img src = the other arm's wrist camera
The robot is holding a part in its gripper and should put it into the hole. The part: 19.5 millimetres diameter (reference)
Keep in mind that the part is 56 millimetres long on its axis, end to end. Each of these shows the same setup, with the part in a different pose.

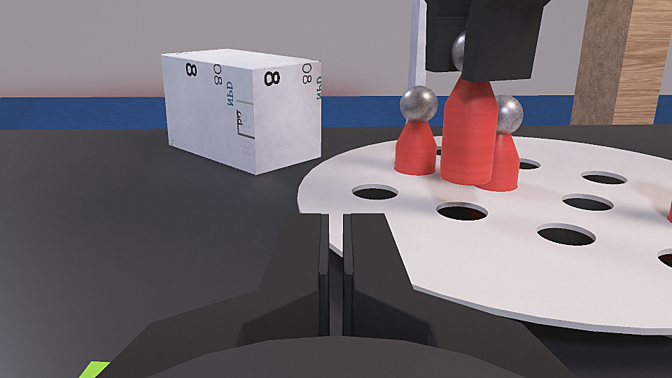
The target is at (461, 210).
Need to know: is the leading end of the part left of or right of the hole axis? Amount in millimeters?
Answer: 0 mm
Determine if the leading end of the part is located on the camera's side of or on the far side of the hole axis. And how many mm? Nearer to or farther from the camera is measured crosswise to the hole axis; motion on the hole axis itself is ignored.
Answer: 0 mm

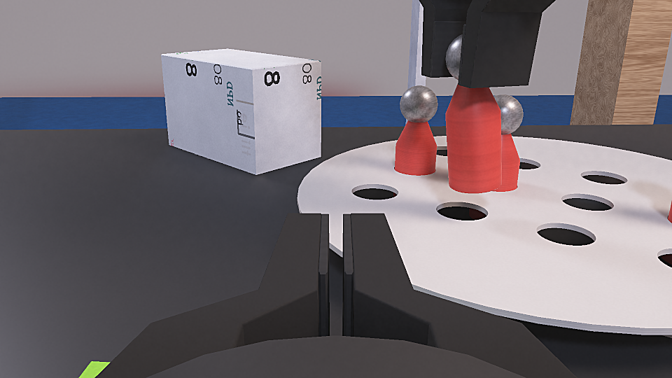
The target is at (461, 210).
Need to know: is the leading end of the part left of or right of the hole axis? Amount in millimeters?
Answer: Right, 4 mm
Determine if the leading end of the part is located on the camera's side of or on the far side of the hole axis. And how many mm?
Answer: Camera's side, 4 mm

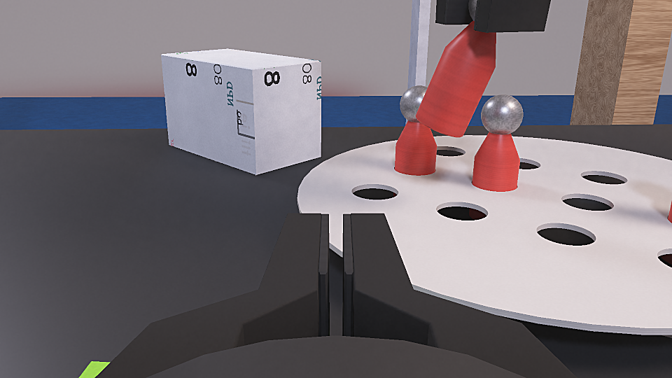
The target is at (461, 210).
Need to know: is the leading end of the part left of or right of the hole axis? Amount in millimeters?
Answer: Left, 11 mm
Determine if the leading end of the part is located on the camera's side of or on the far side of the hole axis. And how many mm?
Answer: Far side, 1 mm

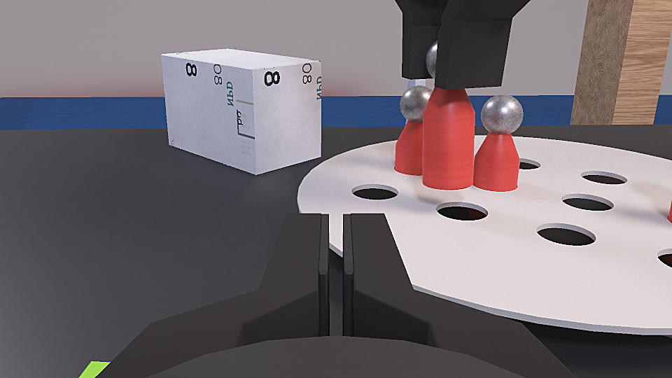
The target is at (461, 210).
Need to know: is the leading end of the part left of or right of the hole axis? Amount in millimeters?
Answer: Left, 6 mm
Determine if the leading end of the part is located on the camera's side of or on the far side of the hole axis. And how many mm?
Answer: Far side, 1 mm

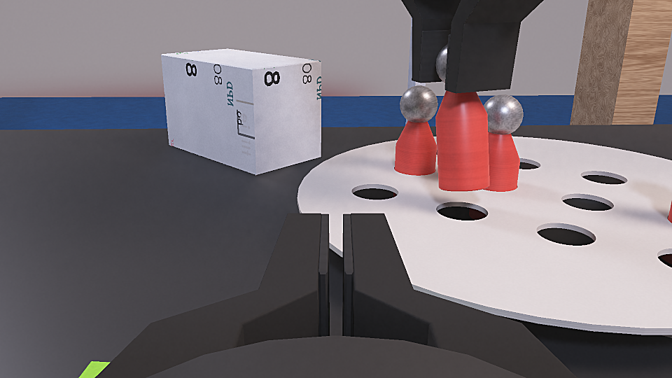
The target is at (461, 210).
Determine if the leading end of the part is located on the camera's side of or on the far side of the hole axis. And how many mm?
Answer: Far side, 2 mm

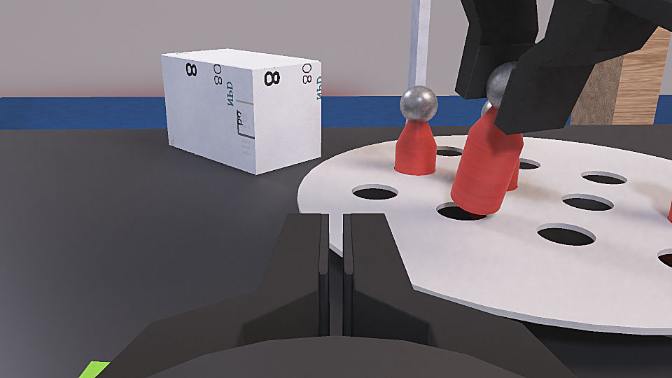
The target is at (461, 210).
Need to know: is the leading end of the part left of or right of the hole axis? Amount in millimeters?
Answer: Right, 5 mm
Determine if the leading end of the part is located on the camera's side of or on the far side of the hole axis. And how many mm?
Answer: Camera's side, 3 mm

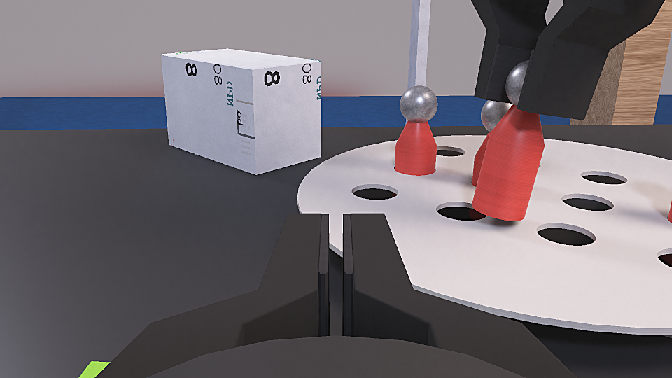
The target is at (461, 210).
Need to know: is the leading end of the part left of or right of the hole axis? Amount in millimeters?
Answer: Right, 13 mm
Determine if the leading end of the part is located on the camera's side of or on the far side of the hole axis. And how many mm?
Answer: Camera's side, 8 mm
